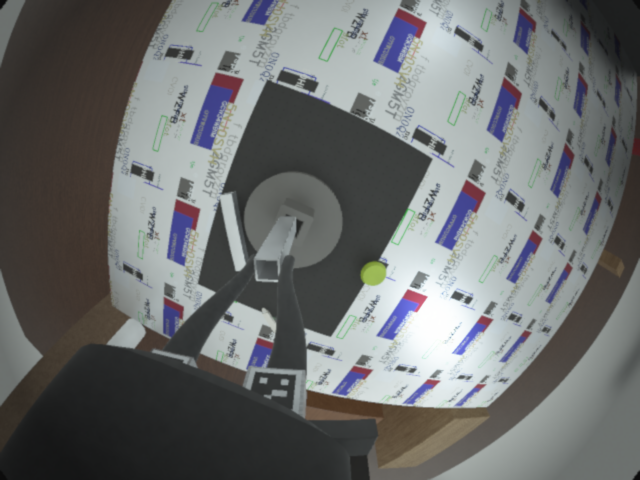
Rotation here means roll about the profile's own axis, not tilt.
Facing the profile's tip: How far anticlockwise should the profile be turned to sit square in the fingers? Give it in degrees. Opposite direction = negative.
0
